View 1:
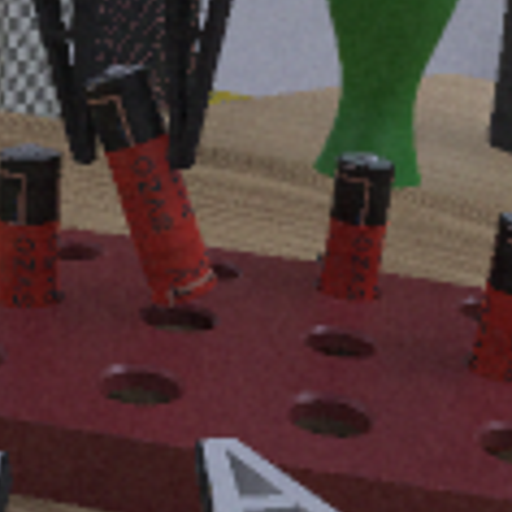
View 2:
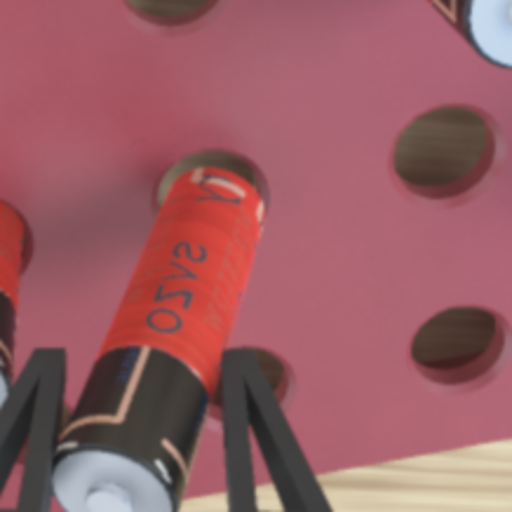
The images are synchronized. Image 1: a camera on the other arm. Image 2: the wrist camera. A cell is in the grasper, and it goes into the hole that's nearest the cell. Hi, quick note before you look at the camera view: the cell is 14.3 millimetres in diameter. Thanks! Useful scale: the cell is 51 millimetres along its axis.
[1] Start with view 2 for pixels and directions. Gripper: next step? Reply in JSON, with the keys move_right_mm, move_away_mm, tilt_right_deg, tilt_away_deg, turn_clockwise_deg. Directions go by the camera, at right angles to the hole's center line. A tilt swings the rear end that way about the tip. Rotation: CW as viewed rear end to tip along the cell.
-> {"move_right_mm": -0.5, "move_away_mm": 1.9, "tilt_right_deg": 21, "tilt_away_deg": -3, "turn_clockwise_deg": 0}
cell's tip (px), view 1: (184, 292)
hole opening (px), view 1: (179, 317)
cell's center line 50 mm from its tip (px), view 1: (114, 73)
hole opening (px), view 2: (210, 201)
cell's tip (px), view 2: (215, 207)
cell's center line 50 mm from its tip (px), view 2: (111, 496)
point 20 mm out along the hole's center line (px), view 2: (230, 278)
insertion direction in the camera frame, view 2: [-0.07, -0.37, 0.92]
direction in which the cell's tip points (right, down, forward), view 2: [0.27, -0.48, 0.84]
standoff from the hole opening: 5.2 mm
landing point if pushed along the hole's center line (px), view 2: (211, 189)
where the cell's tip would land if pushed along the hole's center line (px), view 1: (182, 314)
